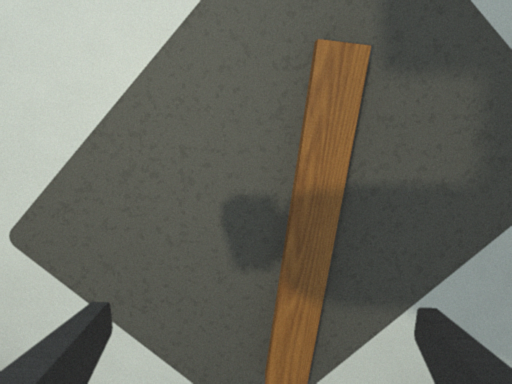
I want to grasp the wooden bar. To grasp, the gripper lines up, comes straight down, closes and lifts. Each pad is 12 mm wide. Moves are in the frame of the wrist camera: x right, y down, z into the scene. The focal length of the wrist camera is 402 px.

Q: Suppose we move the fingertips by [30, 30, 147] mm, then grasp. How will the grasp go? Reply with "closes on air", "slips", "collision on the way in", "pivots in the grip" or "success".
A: success

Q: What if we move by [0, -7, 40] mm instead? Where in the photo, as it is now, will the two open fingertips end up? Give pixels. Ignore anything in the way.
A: [143, 272] and [378, 275]

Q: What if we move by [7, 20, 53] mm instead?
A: [166, 322] and [384, 326]
